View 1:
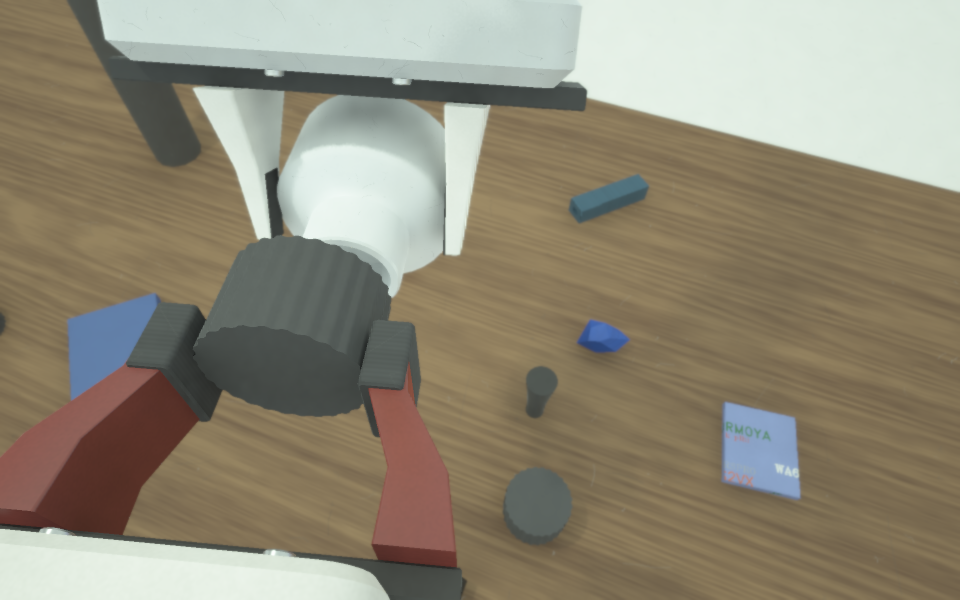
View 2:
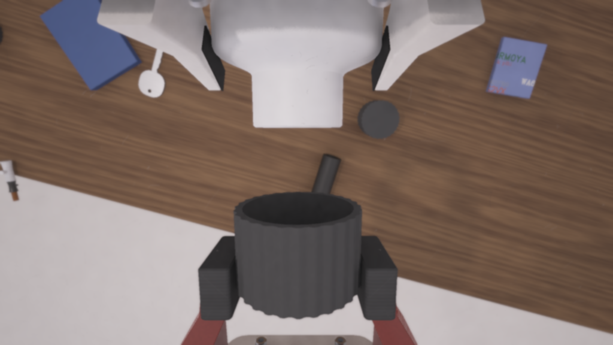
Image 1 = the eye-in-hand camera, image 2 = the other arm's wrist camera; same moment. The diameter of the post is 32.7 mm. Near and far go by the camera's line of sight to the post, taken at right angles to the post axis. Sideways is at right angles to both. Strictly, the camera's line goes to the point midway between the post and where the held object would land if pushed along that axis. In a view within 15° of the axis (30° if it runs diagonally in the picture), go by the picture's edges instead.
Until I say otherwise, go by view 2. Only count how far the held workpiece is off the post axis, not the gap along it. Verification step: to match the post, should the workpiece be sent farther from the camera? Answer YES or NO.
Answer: YES
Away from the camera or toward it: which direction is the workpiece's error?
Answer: Toward the camera.
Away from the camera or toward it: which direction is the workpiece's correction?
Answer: Away from the camera.
